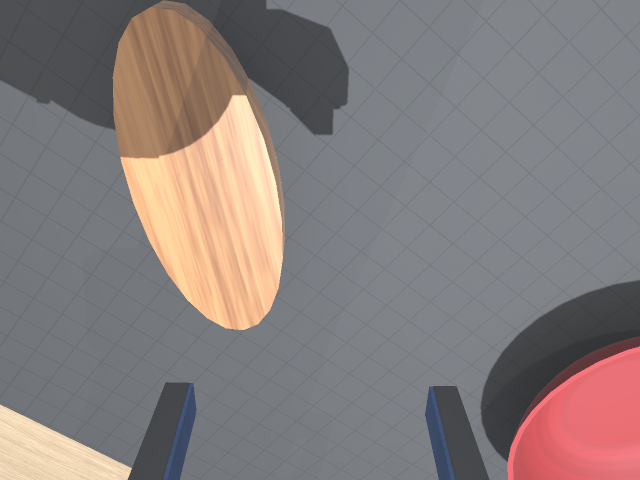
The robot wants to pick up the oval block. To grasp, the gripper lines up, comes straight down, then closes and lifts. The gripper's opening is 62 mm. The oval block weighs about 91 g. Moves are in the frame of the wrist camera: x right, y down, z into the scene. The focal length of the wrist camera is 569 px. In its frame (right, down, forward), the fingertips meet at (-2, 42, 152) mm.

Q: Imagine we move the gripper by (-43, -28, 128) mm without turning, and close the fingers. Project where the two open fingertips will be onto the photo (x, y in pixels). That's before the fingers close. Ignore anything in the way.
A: (165, 269) and (291, 271)

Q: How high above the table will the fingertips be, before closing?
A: 9 mm

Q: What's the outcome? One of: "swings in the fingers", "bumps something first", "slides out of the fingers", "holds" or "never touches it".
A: holds
